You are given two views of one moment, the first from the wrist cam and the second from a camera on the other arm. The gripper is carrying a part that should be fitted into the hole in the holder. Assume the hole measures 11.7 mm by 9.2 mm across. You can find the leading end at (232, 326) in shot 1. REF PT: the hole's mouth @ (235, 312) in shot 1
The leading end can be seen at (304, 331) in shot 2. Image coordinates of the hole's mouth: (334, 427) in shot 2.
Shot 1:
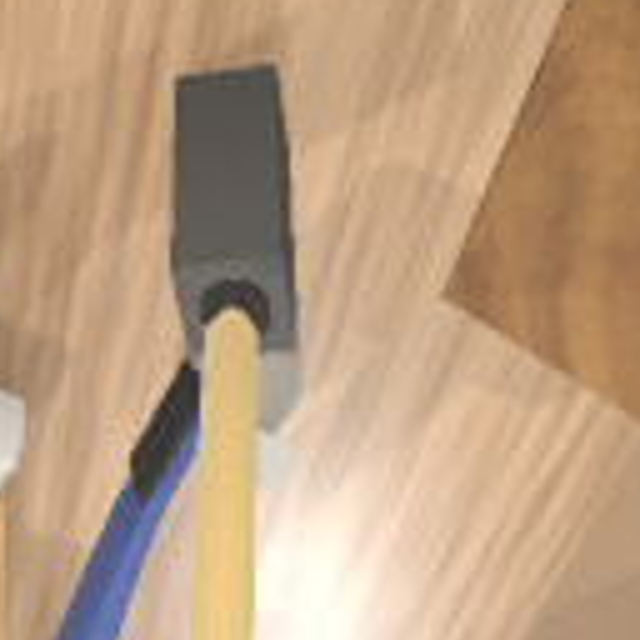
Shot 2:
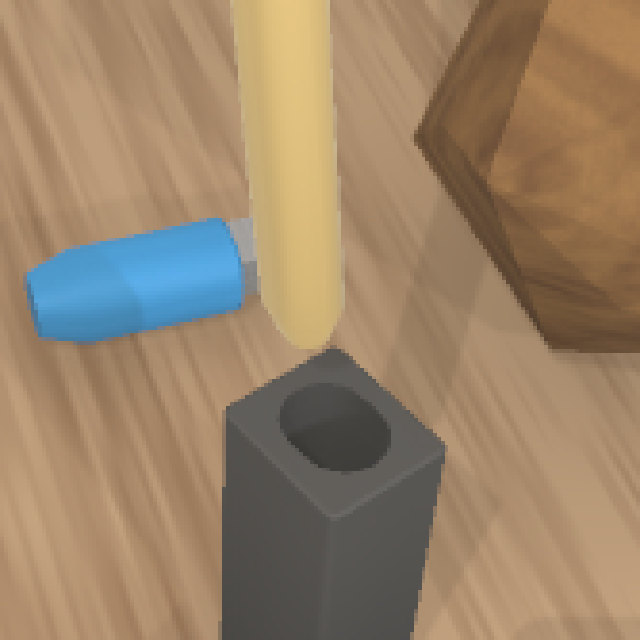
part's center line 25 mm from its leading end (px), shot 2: (286, 96)
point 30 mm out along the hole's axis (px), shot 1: (237, 488)
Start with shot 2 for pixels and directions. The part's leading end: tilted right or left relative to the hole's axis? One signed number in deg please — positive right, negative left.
7
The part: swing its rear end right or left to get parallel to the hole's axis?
right
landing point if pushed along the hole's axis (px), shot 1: (231, 280)
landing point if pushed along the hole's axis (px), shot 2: (300, 391)
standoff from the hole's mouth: 8.3 mm
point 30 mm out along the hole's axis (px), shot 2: (357, 188)
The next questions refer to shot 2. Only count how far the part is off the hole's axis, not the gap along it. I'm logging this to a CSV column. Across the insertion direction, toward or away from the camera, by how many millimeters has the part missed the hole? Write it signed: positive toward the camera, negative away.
-4.3
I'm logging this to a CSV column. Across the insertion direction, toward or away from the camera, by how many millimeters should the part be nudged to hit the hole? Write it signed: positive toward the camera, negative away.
4.3
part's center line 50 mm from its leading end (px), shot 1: (222, 607)
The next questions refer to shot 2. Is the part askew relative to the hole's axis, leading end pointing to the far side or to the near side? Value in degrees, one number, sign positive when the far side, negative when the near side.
-7
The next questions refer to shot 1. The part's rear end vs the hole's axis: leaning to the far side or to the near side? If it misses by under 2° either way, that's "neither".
near side
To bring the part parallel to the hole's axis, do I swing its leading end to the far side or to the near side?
near side
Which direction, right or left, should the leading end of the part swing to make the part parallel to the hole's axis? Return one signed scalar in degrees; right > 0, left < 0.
-1
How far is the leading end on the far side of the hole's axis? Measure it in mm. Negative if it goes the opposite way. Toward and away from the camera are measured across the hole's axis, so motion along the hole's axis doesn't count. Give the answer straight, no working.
-5.6
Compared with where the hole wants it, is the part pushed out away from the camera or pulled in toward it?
Pulled in
